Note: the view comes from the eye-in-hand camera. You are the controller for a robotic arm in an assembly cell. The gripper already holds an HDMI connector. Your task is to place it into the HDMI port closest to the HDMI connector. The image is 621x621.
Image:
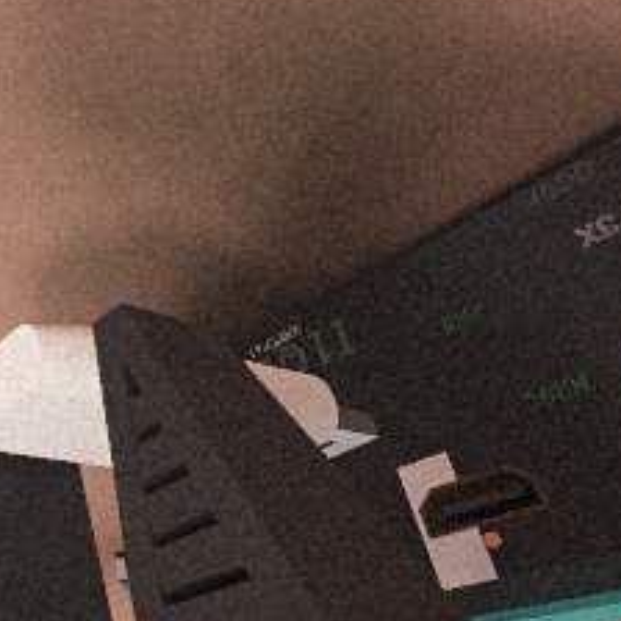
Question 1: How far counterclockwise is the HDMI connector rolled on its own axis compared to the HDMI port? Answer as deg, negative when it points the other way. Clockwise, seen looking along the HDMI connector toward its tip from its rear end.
2
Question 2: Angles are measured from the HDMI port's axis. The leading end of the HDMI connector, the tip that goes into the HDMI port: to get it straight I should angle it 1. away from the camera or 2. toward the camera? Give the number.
2
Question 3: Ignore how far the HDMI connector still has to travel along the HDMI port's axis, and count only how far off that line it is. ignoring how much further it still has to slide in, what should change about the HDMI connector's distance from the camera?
make it farther
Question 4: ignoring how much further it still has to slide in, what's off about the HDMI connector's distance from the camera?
it's too close
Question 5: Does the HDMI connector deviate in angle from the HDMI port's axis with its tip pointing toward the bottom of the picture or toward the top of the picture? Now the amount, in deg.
3° up
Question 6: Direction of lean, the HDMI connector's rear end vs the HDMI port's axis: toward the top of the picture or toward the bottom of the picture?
Down
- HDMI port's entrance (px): (476, 500)
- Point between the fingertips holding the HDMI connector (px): (79, 379)
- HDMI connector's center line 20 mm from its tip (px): (197, 419)
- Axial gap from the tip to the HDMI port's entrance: 31.7 mm
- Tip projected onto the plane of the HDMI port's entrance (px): (495, 484)
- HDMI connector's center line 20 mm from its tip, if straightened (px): (194, 410)
